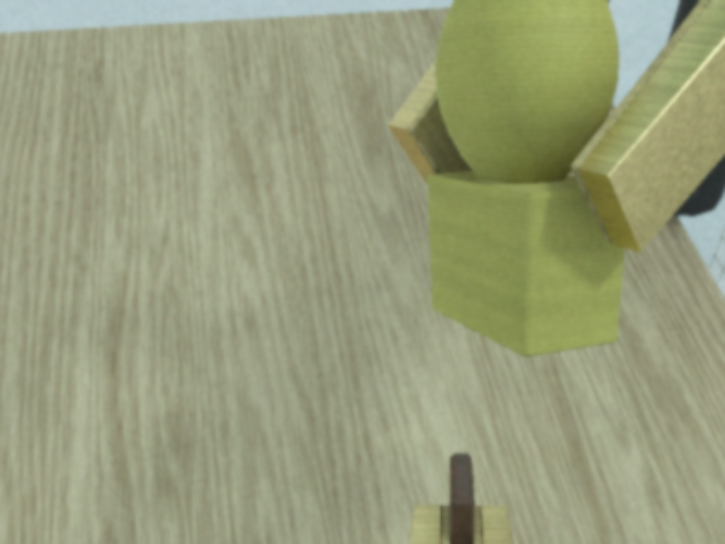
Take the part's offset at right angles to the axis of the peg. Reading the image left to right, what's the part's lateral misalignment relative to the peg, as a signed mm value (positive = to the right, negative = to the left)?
+8 mm
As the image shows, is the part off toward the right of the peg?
Yes
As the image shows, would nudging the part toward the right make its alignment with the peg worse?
Yes
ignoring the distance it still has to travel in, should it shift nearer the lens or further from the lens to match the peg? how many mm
further from the lens, 3 mm
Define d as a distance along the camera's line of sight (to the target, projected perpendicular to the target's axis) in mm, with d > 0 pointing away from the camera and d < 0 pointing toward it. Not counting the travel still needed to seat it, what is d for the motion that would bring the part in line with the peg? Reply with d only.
3
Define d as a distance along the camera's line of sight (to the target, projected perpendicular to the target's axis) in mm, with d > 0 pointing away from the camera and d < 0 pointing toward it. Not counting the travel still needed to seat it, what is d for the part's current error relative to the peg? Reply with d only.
-3
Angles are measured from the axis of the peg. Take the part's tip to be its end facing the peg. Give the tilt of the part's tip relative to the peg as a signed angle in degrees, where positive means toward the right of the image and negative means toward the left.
+2.0°
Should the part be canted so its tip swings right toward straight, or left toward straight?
Left
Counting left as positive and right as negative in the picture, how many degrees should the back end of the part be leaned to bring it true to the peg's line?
-2.0°
